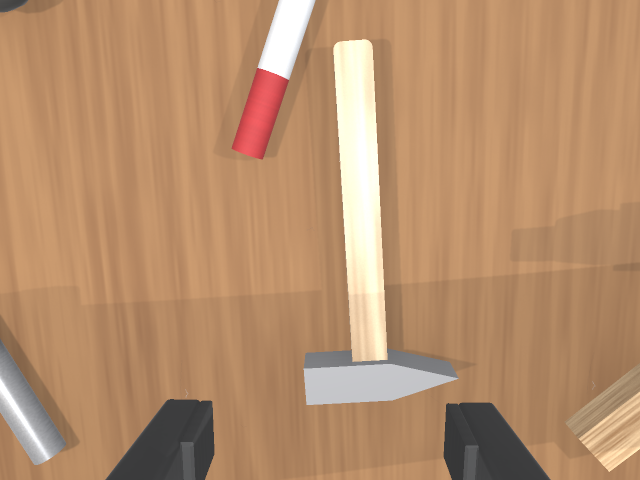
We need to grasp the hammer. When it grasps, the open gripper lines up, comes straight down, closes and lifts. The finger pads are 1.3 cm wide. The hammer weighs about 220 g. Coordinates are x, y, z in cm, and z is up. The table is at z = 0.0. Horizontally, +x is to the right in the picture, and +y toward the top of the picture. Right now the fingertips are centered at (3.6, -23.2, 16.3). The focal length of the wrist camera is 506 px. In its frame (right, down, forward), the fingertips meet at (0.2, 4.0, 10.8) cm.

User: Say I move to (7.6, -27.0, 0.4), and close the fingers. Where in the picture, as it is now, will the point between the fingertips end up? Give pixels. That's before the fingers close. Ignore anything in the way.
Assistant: (404, 330)

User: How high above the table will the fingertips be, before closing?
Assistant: 0.4 cm

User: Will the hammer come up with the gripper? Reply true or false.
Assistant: false
